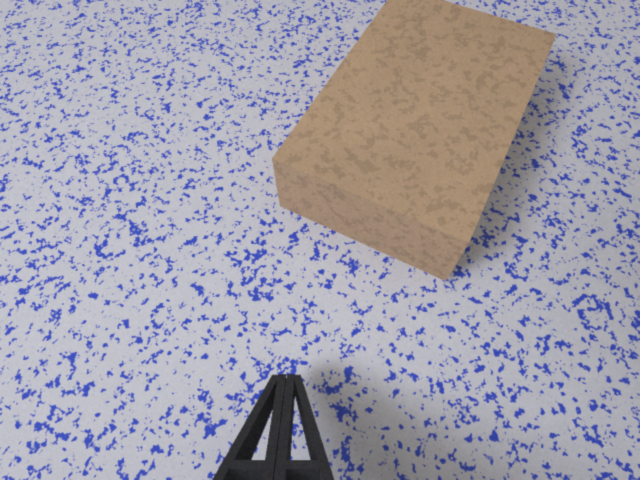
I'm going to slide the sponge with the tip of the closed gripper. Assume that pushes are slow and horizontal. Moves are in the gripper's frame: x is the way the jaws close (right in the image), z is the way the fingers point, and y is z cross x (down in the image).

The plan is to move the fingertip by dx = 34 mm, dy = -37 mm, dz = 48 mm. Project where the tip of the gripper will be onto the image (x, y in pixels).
[398, 190]

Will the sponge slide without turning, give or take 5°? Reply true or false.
true
